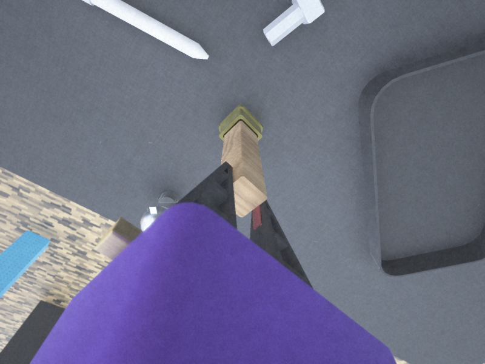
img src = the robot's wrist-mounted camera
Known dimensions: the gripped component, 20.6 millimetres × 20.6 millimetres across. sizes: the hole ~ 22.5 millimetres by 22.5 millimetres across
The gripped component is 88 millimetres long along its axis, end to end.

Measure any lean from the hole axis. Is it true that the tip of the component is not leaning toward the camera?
No
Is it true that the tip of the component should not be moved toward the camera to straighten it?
Yes
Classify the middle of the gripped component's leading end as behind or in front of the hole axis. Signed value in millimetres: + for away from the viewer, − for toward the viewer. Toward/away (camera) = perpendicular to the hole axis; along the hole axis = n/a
0
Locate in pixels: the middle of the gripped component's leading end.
[240, 136]
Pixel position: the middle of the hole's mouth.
[240, 136]
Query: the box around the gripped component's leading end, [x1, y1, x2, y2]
[223, 119, 257, 152]
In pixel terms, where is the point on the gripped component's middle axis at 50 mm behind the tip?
[241, 164]
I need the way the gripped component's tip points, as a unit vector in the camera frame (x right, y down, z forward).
[-0.01, -0.53, 0.85]
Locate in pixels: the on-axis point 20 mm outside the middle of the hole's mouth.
[240, 144]
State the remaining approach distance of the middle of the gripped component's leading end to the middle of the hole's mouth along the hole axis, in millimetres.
Unclear at this size: about 0 to 16 mm. A closer look would help.
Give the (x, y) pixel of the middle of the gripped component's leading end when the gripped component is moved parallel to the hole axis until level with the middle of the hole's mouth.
[240, 136]
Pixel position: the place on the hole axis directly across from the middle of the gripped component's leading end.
[240, 136]
